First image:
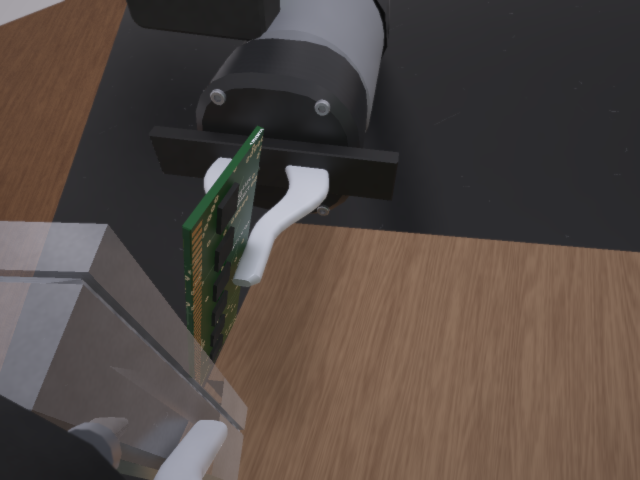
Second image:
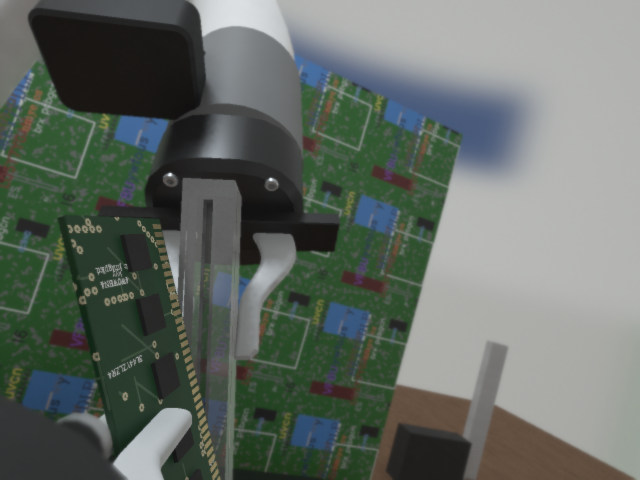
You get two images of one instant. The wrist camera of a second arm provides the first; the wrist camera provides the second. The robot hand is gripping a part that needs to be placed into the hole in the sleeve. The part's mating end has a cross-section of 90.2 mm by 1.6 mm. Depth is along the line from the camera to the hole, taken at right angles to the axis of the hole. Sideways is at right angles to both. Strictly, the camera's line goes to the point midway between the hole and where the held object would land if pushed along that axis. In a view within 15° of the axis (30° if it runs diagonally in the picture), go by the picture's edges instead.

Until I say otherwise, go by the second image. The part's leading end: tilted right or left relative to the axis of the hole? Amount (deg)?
14.3° right
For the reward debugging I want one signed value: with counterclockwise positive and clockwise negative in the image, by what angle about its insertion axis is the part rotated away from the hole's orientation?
13.5°
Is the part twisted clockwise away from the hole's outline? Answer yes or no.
No
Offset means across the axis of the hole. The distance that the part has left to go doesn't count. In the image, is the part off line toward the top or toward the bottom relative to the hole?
Toward the bottom
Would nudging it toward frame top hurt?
No
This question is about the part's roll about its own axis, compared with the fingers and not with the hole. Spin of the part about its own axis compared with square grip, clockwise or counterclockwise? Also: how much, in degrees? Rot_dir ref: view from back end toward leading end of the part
14.0° counterclockwise
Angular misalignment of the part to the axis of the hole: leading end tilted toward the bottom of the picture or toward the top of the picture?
Up
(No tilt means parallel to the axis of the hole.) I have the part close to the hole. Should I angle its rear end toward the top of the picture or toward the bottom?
Top
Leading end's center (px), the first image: (190, 342)
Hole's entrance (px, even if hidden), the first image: (178, 356)
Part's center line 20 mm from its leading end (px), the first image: (225, 280)
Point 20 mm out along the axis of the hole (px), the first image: (196, 279)
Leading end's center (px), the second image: (197, 391)
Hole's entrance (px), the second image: (201, 365)
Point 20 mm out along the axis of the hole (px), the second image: (186, 381)
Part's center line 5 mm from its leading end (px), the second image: (188, 399)
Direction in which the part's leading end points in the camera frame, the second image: [0.10, -0.05, 0.99]
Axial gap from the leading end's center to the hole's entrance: 5.5 mm
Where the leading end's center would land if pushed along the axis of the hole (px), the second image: (201, 386)
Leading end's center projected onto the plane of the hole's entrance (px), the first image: (185, 363)
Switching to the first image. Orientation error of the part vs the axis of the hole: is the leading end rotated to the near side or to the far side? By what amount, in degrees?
2.8° to the near side
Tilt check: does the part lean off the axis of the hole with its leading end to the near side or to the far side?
Near side
